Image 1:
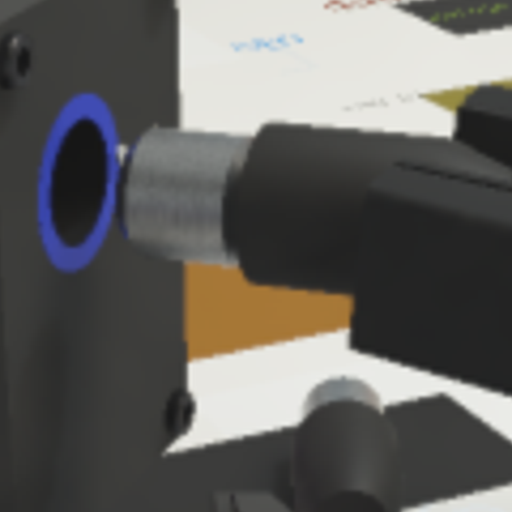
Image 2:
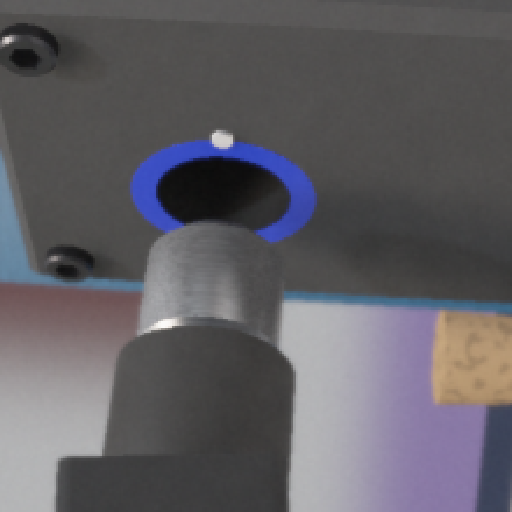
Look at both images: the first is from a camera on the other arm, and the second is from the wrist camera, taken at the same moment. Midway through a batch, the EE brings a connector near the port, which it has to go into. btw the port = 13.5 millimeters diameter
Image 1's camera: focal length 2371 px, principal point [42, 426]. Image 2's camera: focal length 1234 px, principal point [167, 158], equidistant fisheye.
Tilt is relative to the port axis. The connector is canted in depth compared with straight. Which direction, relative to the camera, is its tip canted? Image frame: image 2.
Away from the camera
